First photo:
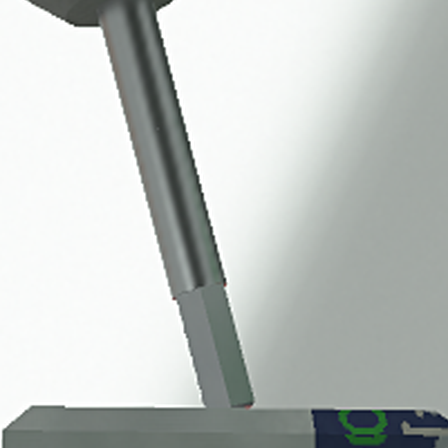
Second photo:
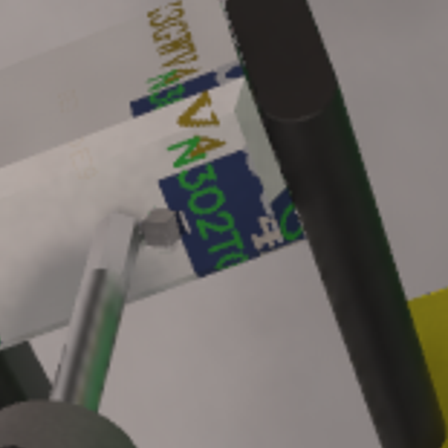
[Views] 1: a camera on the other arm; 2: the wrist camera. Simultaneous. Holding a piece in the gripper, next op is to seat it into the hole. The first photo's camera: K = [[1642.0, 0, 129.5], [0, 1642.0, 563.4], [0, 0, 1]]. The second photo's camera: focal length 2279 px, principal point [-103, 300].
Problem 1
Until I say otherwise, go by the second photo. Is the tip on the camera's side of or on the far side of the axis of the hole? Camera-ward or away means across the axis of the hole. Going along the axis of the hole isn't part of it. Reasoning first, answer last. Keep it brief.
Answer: The second photo: tip at [120, 228], hole at [163, 230]
The first photo: tip at [231, 412], hole at [282, 417]
Let g be the gap along the axis, d the offset away from the second photo's camera, and s the offset to the right in the second photo
s ≈ -4.2 mm
In the second photo it looks -1.1 mm out along the axis: 0.51 g + 0.86 d + 0.02 s = -1.1
In the first photo it looks 0.4 mm out along the axis: 0.99 g + 0.11 d = 0.4
Solving: g = 0.6 mm, d = -1.5 mm
So: Camera's side
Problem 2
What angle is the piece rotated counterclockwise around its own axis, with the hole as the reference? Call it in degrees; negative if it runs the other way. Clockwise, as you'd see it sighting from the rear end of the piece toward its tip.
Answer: -5
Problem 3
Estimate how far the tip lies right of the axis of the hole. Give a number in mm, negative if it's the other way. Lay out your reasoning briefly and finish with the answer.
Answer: Tip at [120, 228], hole at [163, 230]
Gap along the axis ≈ 0.6 mm
Pushed straight in, it lands at [119, 225]
Its miss has a component of 41.6 px left
Scale that way ≈ 10.0 px/mm
Offset = 41.6 / 10.0 = 4.2 mm
So: -4.2
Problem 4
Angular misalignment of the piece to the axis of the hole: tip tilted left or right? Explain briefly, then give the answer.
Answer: Tip at [120, 228]
30 mm back along its center line: [70, 418]
If it were straight, that would be at [152, 395]
The difference has a component of 86.0 px left
At about 11.19 px/mm, that's 86.0 / 11.19 = 7.7 mm
Its rear end leans asin(7.7 / 30) = 15° that way, so its tip points right
So: Right
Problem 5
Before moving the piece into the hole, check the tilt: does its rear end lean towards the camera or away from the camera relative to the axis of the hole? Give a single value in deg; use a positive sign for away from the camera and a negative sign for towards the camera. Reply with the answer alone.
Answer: 3
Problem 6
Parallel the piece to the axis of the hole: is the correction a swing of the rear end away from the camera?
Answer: No
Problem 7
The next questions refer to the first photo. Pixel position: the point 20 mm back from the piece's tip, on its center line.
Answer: [168, 172]
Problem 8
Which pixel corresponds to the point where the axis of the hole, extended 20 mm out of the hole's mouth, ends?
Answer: [283, 166]
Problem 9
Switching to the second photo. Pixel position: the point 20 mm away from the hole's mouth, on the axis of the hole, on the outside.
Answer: [187, 336]
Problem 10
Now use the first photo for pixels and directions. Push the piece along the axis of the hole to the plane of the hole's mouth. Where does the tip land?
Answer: [231, 419]
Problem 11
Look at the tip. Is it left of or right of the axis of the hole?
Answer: Left
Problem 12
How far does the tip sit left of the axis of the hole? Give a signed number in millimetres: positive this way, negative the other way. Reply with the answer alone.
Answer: 4.1
